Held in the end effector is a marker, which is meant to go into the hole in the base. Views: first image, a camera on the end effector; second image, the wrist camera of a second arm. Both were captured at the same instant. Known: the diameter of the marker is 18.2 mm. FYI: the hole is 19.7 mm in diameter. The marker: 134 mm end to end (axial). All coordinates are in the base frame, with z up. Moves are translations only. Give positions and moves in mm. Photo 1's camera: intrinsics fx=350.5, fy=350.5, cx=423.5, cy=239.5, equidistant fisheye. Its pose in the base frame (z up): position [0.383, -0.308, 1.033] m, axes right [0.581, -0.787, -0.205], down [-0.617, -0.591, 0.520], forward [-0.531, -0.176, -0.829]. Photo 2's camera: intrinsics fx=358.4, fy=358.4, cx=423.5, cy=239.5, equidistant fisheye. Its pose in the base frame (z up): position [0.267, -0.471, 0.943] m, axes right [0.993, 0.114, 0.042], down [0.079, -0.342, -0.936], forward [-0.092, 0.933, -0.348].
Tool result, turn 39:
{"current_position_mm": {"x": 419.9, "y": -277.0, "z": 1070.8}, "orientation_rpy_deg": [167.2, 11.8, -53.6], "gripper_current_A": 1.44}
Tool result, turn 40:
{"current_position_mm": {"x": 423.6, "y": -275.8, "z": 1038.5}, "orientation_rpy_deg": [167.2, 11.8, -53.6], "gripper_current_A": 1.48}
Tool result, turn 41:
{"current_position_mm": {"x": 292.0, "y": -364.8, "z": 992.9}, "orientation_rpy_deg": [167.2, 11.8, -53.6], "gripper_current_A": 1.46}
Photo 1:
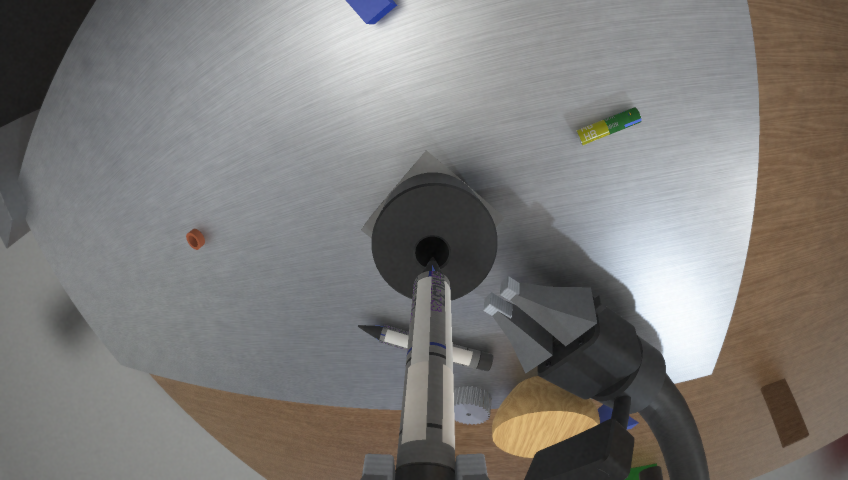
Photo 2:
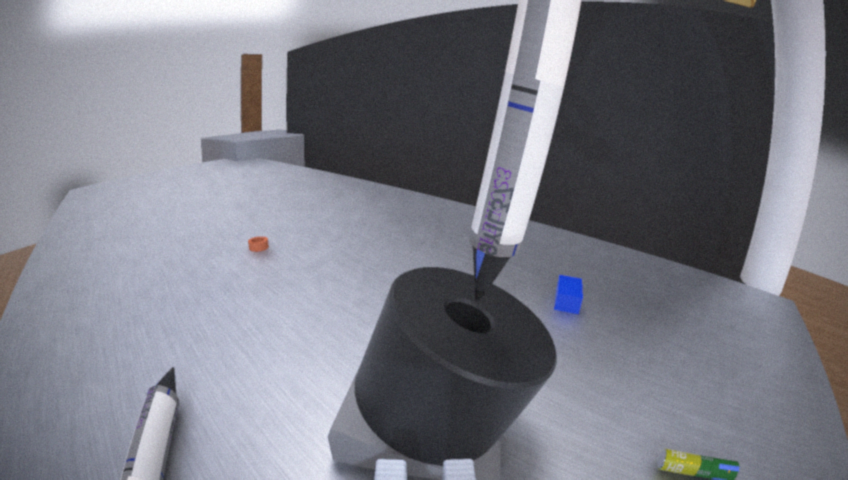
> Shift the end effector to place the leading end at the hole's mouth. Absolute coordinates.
{"x": 289.8, "y": -364.4, "z": 985.9}
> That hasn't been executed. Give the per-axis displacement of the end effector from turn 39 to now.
{"x": -127.9, "y": -87.8, "z": -77.9}
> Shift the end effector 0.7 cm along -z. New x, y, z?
{"x": 292.0, "y": -364.8, "z": 985.9}
